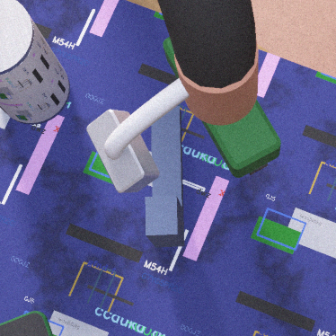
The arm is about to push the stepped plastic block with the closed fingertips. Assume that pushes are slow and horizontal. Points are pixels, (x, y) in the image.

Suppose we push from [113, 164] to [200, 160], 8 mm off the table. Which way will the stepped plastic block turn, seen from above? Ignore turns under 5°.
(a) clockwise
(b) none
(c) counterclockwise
a

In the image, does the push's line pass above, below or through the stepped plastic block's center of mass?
Above it

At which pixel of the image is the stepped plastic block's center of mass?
[166, 193]

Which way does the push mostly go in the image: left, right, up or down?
right
